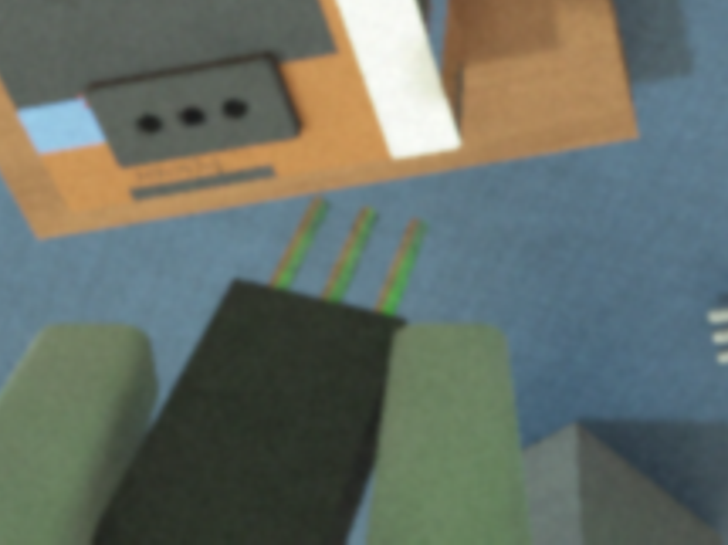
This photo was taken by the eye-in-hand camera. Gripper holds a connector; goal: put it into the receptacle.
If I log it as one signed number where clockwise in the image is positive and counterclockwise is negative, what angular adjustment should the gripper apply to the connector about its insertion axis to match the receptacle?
-12.1°
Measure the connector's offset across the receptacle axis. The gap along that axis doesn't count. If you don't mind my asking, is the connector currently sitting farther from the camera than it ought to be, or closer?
closer
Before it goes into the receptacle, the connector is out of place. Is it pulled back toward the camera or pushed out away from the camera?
Pulled back
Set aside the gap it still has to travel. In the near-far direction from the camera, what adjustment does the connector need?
Move it farther from the camera.
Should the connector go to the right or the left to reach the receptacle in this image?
The left
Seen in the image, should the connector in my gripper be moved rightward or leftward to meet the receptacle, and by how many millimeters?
Leftward, 20.4 mm
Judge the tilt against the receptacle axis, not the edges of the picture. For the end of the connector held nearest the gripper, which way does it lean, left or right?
left
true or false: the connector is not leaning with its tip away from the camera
true
